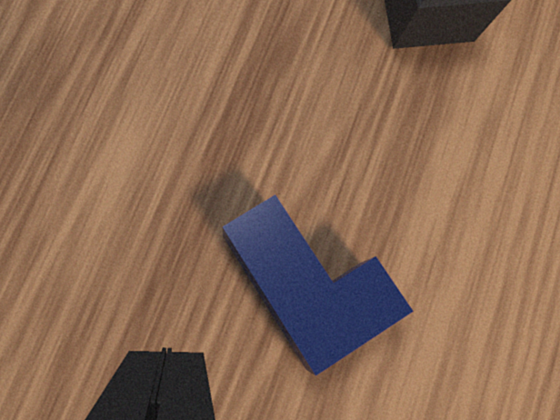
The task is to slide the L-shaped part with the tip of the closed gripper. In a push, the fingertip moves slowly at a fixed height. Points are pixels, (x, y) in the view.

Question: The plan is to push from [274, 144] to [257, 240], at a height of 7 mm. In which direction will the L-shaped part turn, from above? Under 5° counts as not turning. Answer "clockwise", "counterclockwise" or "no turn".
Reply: counterclockwise
